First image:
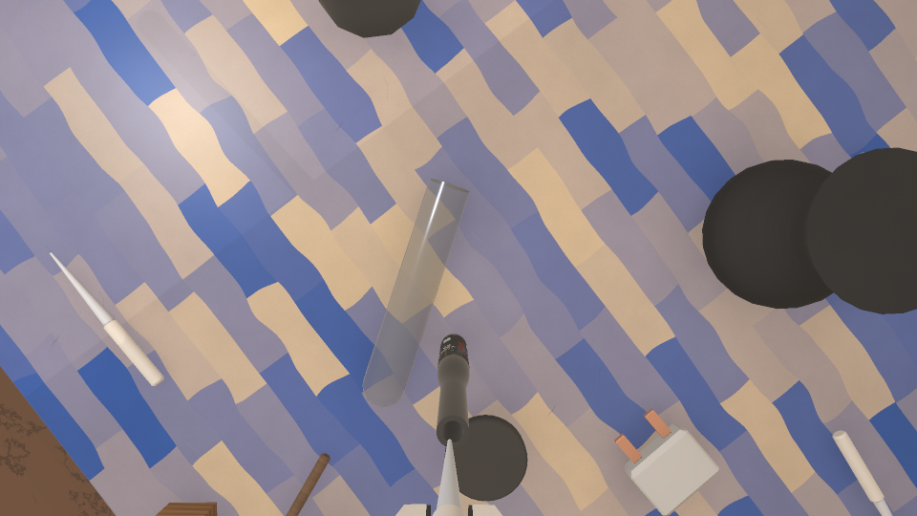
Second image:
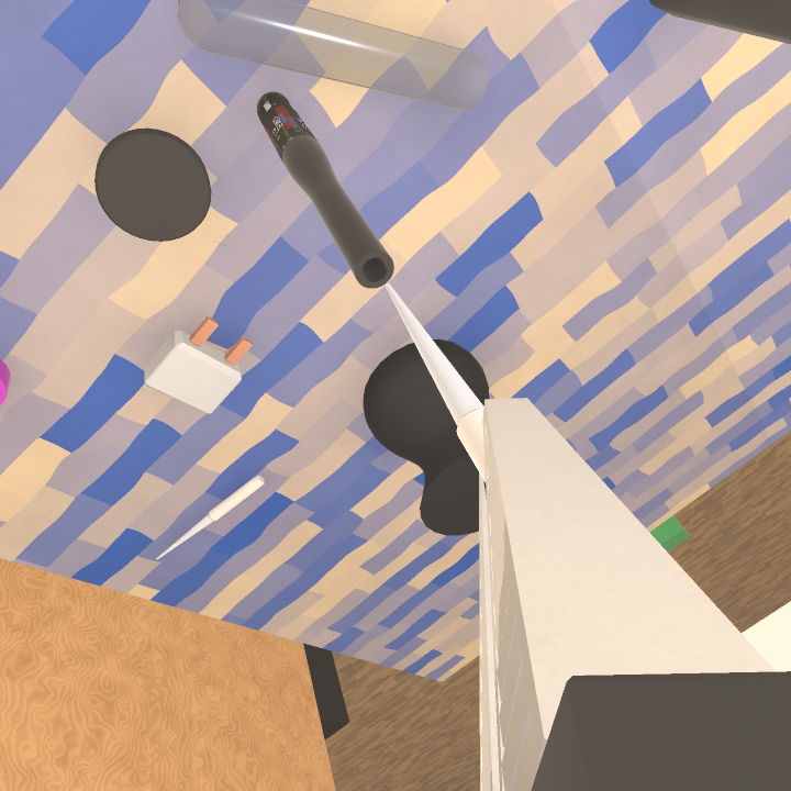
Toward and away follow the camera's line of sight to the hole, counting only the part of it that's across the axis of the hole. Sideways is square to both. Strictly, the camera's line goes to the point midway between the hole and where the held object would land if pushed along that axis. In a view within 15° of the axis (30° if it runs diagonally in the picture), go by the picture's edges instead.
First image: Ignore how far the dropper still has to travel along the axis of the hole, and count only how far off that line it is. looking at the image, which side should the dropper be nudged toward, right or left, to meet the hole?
right
